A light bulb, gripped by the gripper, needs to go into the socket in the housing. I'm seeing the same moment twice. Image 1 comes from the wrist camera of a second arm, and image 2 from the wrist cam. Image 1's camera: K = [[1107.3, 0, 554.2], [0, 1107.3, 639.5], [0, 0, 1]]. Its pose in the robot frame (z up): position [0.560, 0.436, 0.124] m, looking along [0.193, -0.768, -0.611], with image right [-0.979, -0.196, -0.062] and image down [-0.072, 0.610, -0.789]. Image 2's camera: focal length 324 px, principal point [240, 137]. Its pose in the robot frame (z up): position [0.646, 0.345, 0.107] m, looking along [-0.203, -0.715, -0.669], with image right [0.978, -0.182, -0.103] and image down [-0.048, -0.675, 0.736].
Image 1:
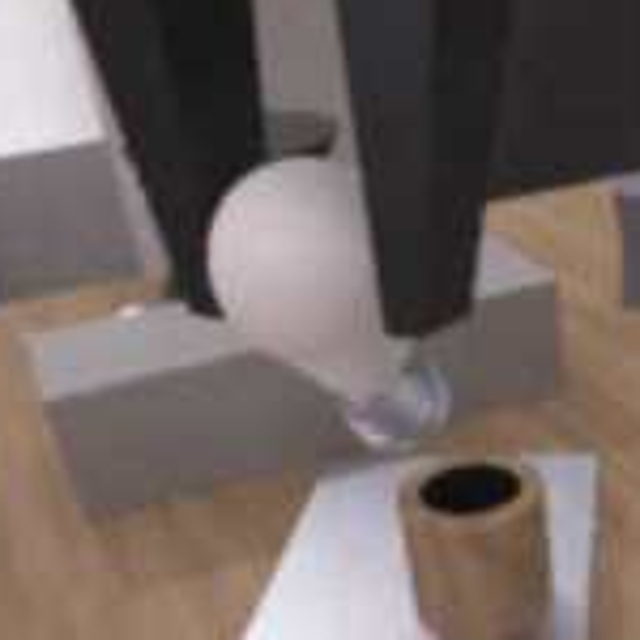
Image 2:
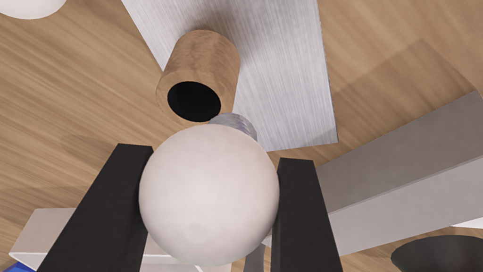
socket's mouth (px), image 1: [470, 488]
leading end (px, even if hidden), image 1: [402, 411]
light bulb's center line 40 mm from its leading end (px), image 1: [295, 239]
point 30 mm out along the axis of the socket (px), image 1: [448, 315]
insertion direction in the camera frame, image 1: [0.06, 0.79, 0.61]
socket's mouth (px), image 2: [194, 103]
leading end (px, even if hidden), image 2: [230, 138]
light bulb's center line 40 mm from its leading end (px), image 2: [206, 205]
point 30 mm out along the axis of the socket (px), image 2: [171, 180]
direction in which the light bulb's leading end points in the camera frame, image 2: [0.09, -0.31, 0.95]
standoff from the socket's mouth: 10.9 mm
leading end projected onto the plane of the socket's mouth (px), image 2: [234, 113]
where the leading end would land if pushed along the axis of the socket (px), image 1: [411, 468]

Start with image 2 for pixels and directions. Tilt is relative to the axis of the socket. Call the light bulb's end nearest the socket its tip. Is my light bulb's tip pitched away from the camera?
Yes.

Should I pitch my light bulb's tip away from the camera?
No.
